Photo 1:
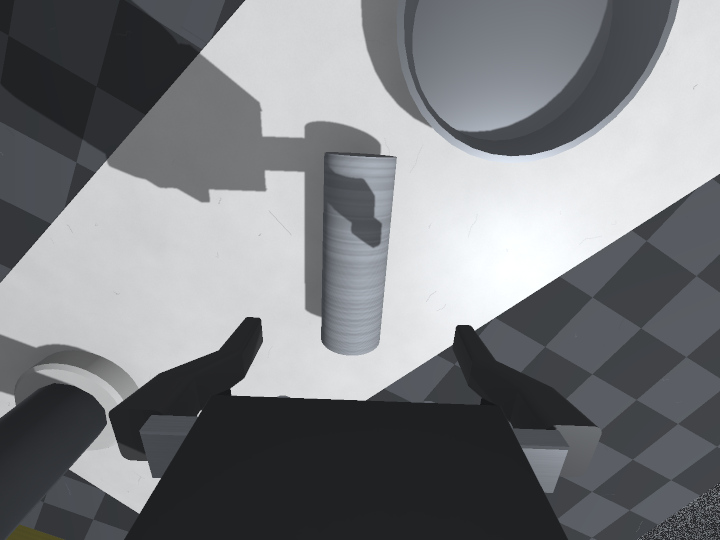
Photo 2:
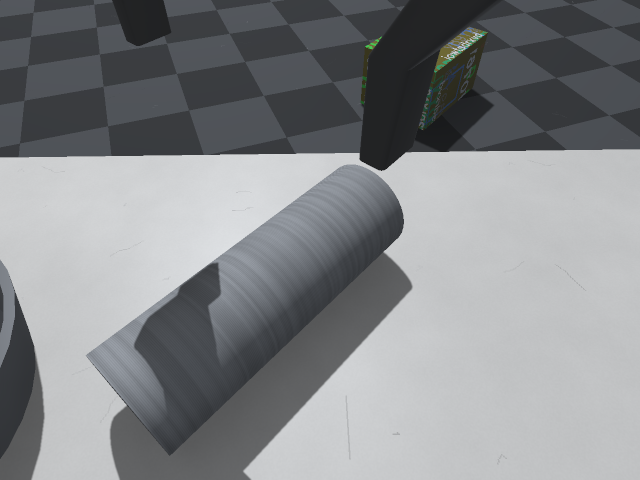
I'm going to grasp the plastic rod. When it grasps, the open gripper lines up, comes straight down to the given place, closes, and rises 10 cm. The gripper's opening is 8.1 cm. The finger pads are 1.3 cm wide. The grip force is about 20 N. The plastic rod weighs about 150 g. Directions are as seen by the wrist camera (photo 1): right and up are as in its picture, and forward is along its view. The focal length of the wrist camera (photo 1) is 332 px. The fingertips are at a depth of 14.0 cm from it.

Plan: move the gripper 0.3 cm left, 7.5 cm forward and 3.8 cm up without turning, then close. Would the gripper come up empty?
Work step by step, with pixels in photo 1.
Open fingertips: (291, 251) and (415, 255)
Their height above the table: 1.8 cm
Way in: clear.
The fingers overlap it by 2.4 cm from their tips.
Width at the pads: 4.1 cm
Once gripped, the pads press on it head-on.
Weight: about 150 g
Center of mass: (355, 255), 0.1 cm horizontally from the middle of where it's gripped
The pads can hold that.
Answer: No.

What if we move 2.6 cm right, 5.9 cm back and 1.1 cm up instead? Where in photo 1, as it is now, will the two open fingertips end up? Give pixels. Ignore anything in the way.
(296, 331) and (627, 343)

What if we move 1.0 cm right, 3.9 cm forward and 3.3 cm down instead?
(302, 379) and (452, 384)

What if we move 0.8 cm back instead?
(256, 334) and (459, 341)

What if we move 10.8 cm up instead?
(262, 75) and (454, 82)
